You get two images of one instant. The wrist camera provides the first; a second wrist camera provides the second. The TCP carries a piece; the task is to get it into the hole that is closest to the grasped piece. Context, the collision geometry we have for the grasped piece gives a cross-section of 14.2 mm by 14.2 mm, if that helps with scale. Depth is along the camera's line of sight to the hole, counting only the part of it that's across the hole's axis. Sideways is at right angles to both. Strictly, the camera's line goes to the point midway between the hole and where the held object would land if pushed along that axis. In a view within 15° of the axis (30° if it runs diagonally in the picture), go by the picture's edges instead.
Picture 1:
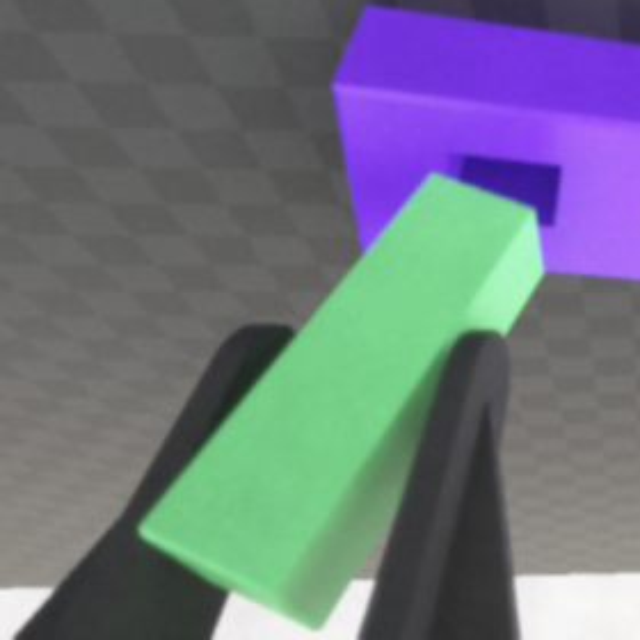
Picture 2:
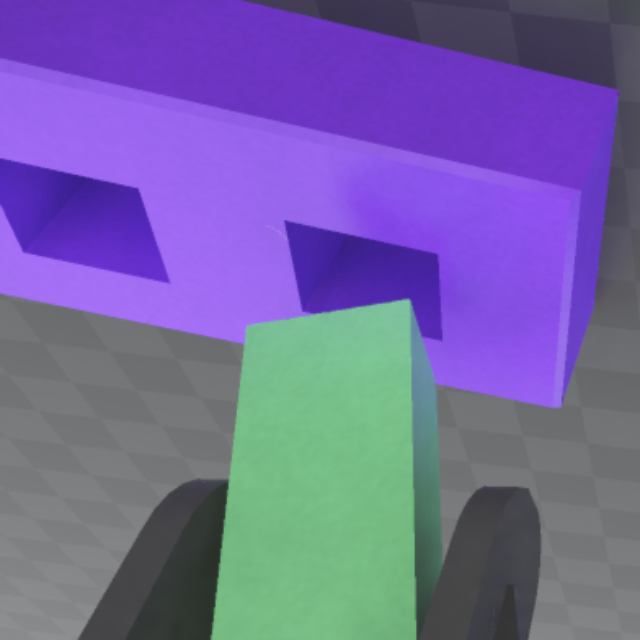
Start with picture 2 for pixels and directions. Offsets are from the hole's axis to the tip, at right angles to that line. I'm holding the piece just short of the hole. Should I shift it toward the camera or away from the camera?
I should shift it toward the camera.

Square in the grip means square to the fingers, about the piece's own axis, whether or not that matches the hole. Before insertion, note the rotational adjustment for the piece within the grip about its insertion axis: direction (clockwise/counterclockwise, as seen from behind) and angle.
Counterclockwise, 5°

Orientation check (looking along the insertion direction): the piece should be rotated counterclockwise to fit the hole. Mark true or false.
False

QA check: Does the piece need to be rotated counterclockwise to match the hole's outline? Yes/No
No

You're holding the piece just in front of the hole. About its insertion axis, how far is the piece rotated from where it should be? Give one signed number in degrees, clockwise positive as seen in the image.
-8°

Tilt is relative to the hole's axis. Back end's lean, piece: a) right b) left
a

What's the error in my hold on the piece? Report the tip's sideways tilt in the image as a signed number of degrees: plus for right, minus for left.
-20°

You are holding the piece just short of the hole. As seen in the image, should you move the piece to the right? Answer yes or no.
No
